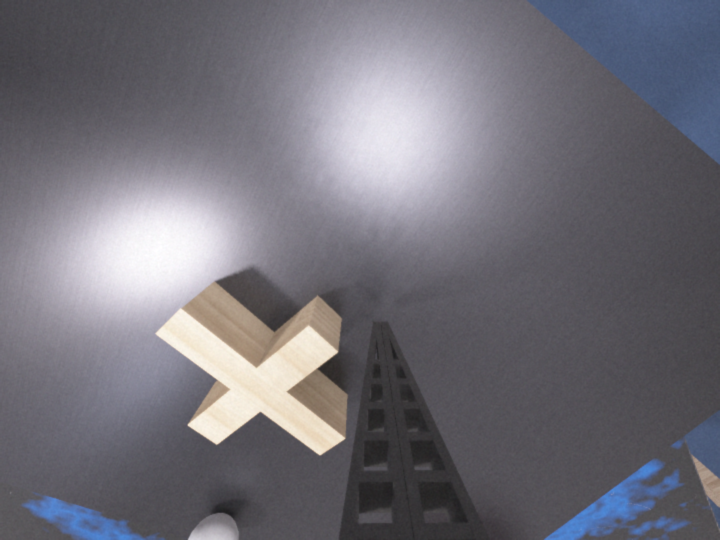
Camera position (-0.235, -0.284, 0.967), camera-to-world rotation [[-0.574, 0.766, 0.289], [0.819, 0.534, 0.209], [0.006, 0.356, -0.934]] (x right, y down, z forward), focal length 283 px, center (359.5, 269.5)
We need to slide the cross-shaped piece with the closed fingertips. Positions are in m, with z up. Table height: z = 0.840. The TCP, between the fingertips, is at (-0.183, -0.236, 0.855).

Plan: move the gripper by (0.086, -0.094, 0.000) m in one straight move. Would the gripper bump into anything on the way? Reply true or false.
true

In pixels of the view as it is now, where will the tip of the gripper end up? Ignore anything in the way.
(114, 355)
